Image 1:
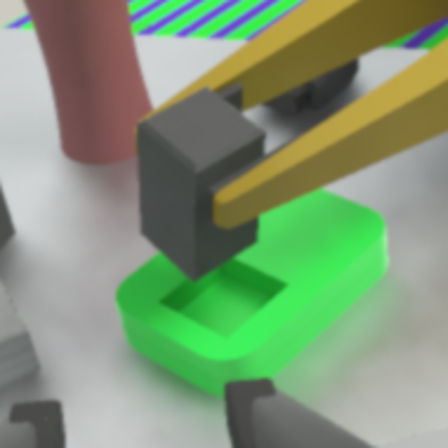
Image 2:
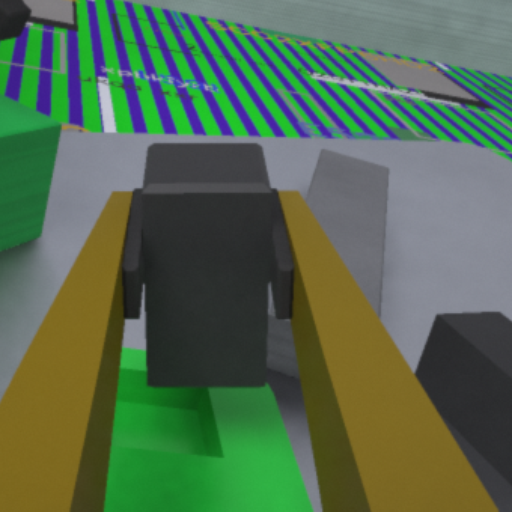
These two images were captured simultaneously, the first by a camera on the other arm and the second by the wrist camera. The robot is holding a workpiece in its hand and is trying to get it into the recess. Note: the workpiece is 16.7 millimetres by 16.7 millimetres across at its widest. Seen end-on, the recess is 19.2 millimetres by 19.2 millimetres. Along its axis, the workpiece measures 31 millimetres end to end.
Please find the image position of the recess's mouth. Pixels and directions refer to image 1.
(223, 293)
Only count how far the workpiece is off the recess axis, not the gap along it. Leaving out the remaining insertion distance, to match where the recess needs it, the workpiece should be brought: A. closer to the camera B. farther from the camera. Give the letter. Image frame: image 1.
A
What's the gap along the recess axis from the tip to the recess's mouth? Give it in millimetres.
10.7 mm
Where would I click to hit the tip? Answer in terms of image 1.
(199, 241)
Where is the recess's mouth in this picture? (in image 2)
(154, 408)
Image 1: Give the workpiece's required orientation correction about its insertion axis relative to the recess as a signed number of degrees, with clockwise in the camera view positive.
-7°
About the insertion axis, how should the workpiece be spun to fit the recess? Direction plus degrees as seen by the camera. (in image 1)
CCW 7°
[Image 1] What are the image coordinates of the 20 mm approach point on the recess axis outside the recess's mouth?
(209, 216)
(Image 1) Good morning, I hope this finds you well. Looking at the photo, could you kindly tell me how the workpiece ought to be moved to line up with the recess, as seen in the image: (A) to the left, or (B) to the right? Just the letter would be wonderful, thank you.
B
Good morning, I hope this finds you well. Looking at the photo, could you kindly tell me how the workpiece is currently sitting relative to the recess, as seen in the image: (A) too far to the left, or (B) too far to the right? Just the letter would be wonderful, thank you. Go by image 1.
A
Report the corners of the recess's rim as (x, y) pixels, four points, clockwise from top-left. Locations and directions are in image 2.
(91, 364), (205, 378), (224, 458), (93, 443)
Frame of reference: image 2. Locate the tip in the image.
(205, 357)
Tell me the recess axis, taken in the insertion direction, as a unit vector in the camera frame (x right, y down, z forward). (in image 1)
[0.14, 0.78, 0.62]
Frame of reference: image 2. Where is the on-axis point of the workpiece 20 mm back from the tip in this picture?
(205, 237)
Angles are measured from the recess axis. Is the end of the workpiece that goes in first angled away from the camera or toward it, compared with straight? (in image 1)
away
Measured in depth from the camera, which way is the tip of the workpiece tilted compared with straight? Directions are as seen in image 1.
Away from the camera
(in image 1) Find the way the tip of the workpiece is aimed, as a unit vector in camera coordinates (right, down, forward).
[-0.03, 0.67, 0.74]
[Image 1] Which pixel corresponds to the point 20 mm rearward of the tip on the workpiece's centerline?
(200, 169)
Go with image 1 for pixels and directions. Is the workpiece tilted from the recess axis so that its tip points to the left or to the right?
left
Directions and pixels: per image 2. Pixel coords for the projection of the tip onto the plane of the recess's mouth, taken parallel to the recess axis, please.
(189, 416)
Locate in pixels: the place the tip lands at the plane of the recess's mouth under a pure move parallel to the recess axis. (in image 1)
(206, 281)
